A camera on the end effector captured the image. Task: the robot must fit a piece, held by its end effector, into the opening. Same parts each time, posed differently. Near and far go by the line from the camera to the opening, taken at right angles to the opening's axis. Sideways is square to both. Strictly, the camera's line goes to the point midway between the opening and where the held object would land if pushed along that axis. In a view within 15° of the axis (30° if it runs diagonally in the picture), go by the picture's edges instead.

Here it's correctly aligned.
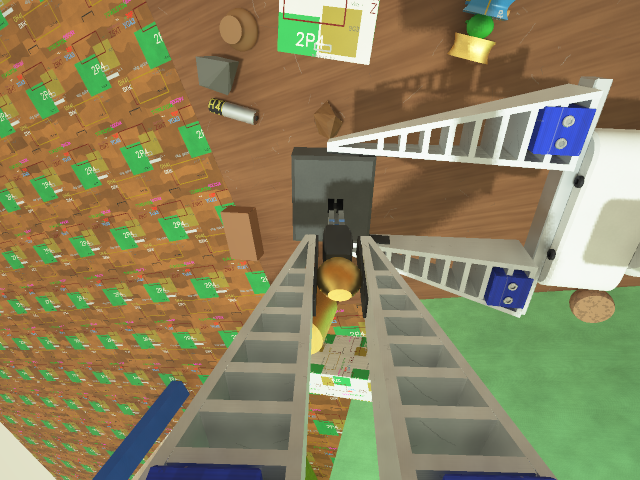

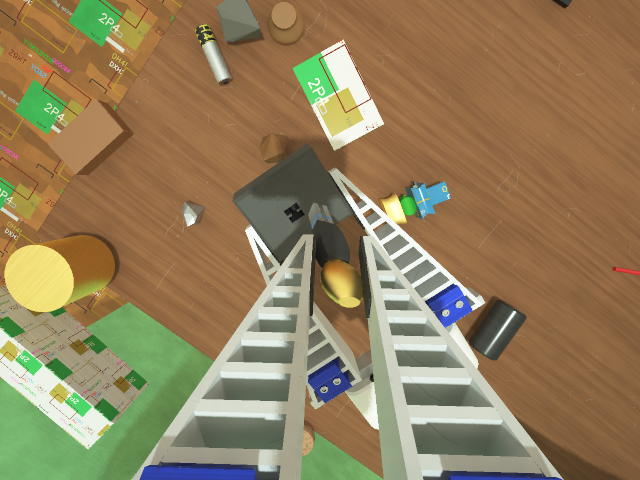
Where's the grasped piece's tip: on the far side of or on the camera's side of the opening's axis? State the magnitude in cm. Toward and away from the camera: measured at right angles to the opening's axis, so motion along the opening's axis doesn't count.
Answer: Camera's side, 0.1 cm

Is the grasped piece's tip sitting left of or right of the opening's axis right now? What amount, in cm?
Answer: Right, 1.0 cm

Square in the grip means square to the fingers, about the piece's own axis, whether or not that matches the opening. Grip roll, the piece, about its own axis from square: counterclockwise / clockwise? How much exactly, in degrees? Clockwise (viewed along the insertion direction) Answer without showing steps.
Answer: Clockwise, 21°

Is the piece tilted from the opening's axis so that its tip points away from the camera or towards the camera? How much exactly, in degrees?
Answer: Towards, 13°

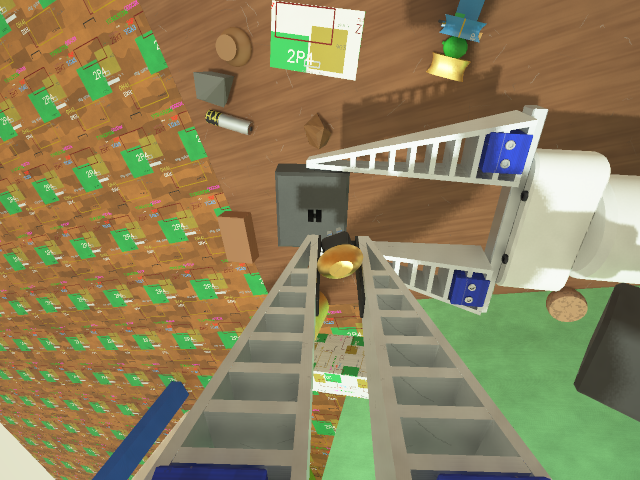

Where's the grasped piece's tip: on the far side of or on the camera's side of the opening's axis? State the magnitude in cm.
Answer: Camera's side, 0.4 cm

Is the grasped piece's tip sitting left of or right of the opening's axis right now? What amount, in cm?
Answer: Right, 1.0 cm

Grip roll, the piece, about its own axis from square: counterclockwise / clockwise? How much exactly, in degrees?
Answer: Counterclockwise, 21°

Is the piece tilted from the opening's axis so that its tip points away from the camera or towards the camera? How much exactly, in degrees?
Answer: Away, 18°

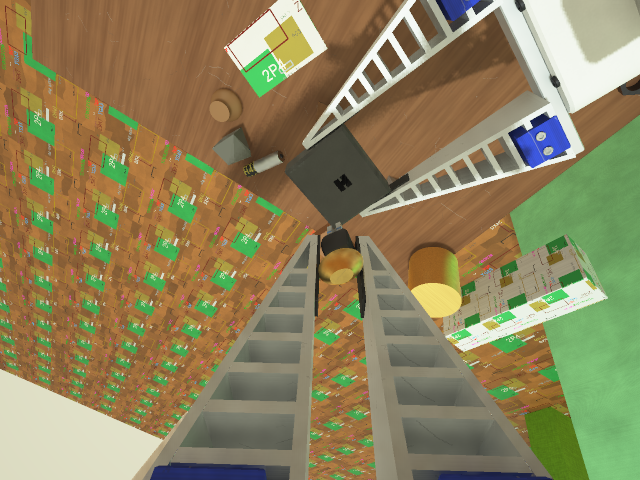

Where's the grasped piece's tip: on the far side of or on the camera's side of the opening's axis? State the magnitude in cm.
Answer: Far side, 0.9 cm

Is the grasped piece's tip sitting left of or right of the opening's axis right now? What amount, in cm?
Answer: Left, 0.5 cm

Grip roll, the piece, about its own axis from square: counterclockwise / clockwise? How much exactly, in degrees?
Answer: Counterclockwise, 25°

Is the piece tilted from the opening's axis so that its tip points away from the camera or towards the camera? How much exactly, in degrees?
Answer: Away, 13°

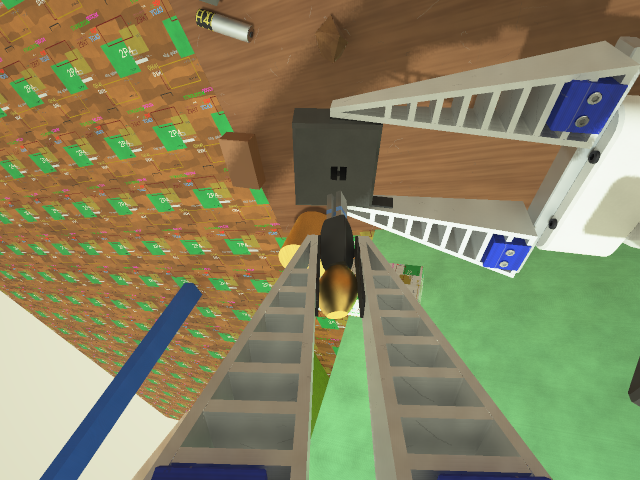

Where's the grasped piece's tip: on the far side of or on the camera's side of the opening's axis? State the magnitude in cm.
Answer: Far side, 0.1 cm

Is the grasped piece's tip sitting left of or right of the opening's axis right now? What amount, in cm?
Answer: Left, 0.1 cm

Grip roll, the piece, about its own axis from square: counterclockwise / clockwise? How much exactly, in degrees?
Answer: Counterclockwise, 26°

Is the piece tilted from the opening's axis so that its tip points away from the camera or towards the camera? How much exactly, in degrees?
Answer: Towards, 4°
